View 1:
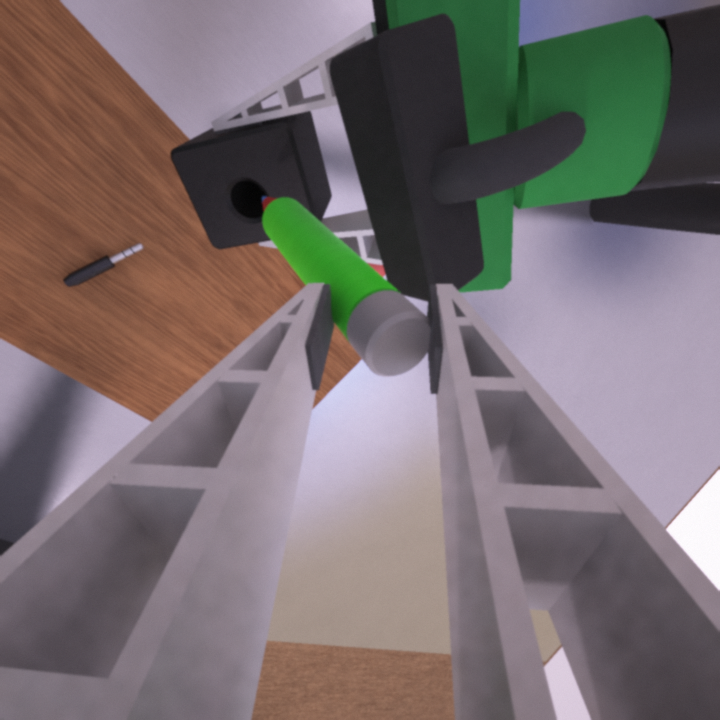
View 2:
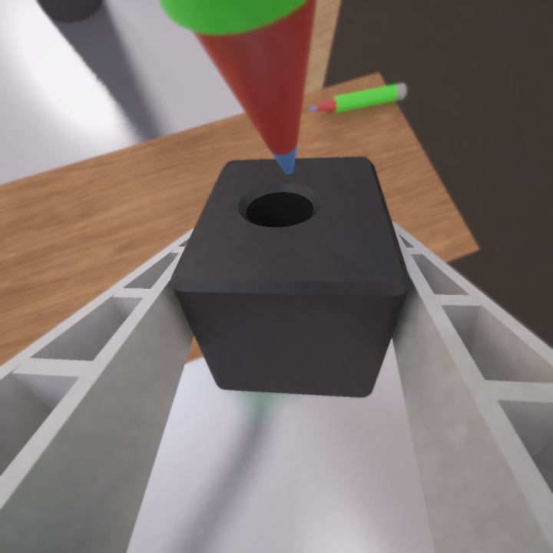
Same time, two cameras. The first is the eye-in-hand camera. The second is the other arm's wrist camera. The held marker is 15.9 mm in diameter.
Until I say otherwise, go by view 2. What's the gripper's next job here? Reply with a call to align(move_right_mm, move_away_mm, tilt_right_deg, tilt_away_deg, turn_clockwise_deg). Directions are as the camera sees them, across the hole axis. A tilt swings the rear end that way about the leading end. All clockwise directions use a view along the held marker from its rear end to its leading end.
align(-2.4, 13.9, 7, 29, 0)
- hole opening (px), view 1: [247, 201]
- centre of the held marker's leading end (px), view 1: [264, 198]
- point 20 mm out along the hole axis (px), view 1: [233, 218]
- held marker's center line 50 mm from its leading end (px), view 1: [303, 241]
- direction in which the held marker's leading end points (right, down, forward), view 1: [-0.42, -0.56, 0.71]
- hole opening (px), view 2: [279, 202]
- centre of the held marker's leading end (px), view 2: [288, 170]
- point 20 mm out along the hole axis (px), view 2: [273, 114]
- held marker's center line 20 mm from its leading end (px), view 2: [266, 67]
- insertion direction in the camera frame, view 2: [0.07, 0.71, 0.70]
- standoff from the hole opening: 15 mm
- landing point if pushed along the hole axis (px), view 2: [291, 236]
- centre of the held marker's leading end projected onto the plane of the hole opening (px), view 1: [273, 186]
